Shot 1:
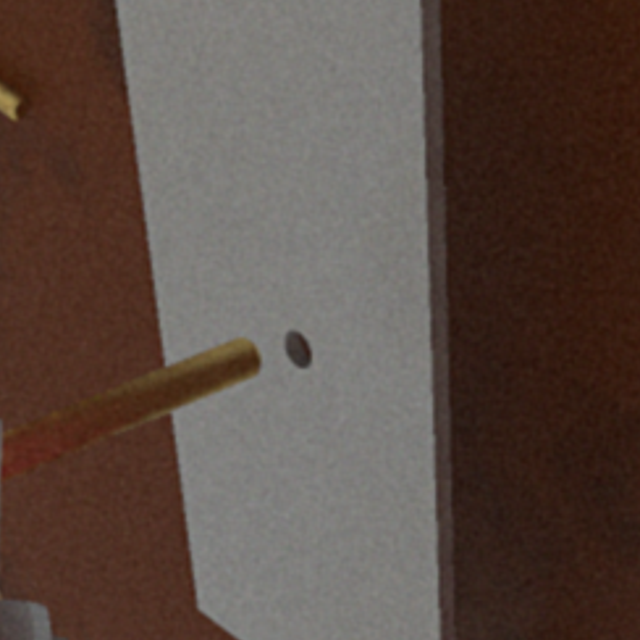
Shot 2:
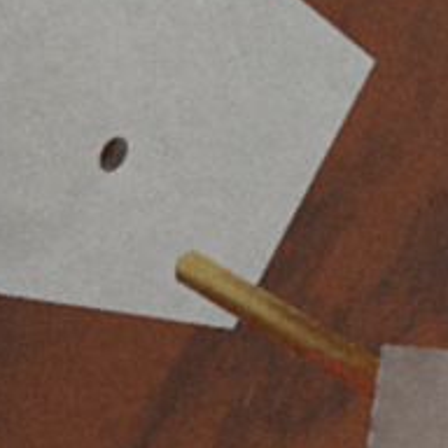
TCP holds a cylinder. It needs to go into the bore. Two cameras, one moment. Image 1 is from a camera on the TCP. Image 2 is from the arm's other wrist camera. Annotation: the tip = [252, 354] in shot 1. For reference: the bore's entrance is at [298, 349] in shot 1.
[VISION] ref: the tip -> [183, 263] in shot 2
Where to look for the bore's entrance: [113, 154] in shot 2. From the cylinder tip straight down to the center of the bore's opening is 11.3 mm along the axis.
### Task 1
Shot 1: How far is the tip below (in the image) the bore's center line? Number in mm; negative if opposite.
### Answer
-1.4

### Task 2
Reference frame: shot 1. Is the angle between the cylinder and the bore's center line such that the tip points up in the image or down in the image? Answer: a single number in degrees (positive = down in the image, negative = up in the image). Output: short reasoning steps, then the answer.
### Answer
Tip at [252, 354]
20 mm back along its center line: [82, 424]
If it were straight, that would be at [85, 423]
The difference has a component of 0.2 px up in the image
At about 10.11 px/mm, that's 0.2 / 10.11 = 0.0 mm
Its rear end leans asin(0.0 / 20) = 0° that way
So: 0

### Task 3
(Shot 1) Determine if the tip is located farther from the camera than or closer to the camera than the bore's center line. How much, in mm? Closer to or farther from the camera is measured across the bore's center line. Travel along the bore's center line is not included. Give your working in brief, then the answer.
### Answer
Shot 1: tip at [252, 354], bore at [298, 349]
Shot 2: tip at [183, 263], bore at [113, 154]
Let g be the gap along the axis, d the offset away from shot 1's camera, and s the offset downward in shot 1
s ≈ -1.4 mm
In shot 1 it looks 4.2 mm out along the axis: 0.83 g + 0.55 d = 4.2
In shot 2 it looks 13.1 mm out along the axis: 0.8 g - 0.36 d - 0.48 s = 13.1
Solving: g = 11.3 mm, d = -9.4 mm
So: 9.4 mm closer
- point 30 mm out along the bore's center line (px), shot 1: [67, 445]
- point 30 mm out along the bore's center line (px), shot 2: [312, 277]
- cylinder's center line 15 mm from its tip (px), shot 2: [279, 321]
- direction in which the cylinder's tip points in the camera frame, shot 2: [-0.81, -0.49, 0.32]
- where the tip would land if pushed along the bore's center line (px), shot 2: [115, 220]
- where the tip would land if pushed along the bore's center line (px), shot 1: [342, 317]

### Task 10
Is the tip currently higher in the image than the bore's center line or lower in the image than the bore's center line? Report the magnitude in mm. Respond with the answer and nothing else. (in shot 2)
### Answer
6.6 mm lower
